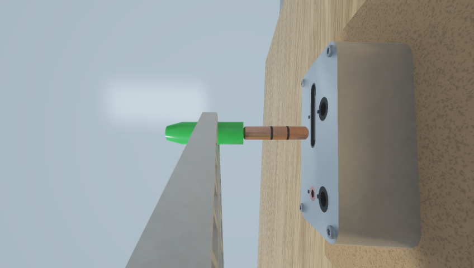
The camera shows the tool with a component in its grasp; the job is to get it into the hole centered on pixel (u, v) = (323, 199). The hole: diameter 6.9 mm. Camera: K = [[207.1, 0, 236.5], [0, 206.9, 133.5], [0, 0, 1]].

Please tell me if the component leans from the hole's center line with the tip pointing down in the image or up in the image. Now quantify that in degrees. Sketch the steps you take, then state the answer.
Tip at (307, 133)
50 mm back along its center line: (200, 133)
If it were straight, that would be at (201, 128)
The difference has a component of 4.7 px down in the image
At about 2.09 px/mm, that's 4.7 / 2.09 = 2.2 mm
Its back end leans asin(2.2 / 50) = 3° that way, so its tip points up in the image
Answer: 3 deg up
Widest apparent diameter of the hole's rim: 15 px
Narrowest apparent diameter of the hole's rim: 6 px
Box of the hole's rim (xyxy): [320, 191, 326, 206]
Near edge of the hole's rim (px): (326, 200)
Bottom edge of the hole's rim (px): (323, 206)
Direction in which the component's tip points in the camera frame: [1.00, 0.00, 0.00]
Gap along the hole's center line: 8.5 mm
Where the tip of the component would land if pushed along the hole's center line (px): (325, 133)
